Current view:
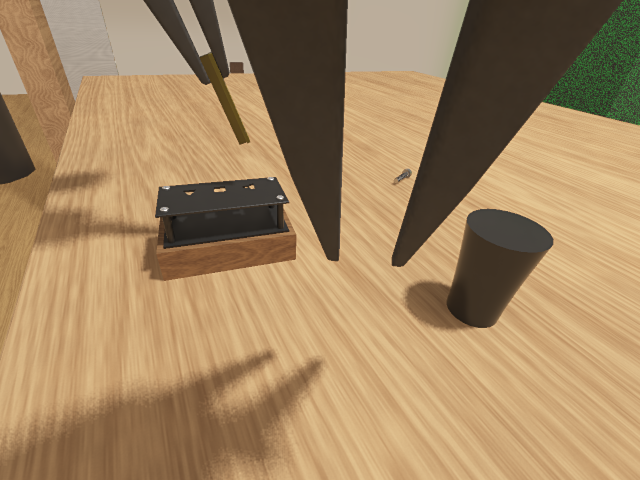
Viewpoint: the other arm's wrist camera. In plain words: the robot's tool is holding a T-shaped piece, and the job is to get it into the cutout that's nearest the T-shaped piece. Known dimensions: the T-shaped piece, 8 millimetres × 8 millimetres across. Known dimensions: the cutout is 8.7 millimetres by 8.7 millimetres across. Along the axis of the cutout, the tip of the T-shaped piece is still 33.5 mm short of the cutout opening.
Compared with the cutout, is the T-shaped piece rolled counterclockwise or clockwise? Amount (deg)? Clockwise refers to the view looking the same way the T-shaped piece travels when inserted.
Hard to tell from this view: probably between 28° clockwise and 12° counterclockwise. A closer look or another angle would help.
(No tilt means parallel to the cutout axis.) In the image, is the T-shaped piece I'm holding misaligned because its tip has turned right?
Yes
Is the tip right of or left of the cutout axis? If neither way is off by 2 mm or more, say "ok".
ok
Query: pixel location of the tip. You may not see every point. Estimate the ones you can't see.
(244, 142)
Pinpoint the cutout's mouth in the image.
(248, 186)
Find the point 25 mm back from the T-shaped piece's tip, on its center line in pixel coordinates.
(229, 107)
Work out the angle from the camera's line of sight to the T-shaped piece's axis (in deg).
71
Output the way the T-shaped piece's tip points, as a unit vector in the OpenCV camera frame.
[0.26, 0.73, 0.63]
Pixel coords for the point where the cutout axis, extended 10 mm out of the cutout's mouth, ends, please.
(247, 174)
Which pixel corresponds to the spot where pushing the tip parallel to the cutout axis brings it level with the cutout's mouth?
(248, 185)
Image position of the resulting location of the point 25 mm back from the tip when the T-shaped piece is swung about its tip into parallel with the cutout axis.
(242, 105)
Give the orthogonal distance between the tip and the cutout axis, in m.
0.001
